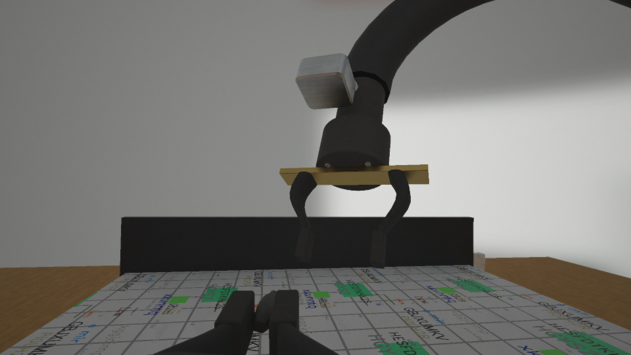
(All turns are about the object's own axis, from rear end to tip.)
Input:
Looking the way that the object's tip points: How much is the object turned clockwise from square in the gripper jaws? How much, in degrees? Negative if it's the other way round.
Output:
16.8
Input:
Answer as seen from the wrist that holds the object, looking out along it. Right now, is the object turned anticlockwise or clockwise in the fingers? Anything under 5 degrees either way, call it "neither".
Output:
clockwise
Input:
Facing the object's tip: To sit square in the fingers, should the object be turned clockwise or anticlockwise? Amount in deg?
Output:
16.8 degrees clockwise
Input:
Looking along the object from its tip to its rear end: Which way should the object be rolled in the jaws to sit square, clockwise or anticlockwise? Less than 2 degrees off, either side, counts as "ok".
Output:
clockwise
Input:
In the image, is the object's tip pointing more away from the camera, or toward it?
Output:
away
